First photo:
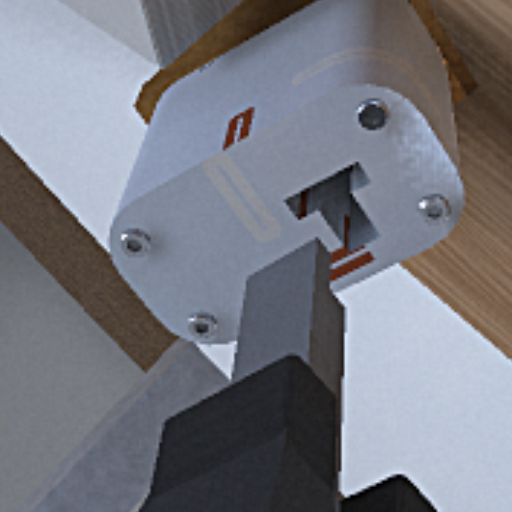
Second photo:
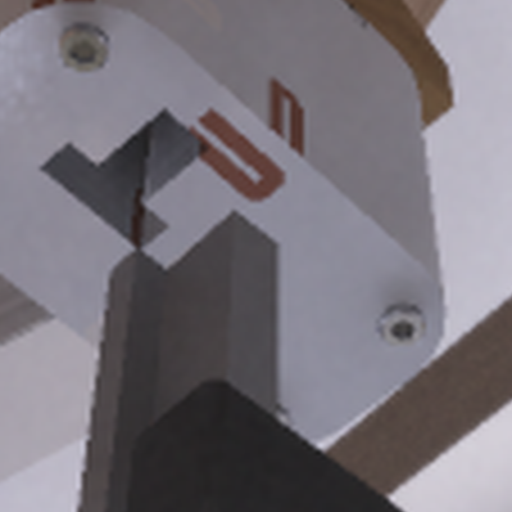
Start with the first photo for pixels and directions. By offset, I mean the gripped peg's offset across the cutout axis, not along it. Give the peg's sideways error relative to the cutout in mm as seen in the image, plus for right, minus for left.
-4.2 mm
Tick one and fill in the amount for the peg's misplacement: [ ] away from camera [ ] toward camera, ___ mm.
Away from camera, 5.8 mm
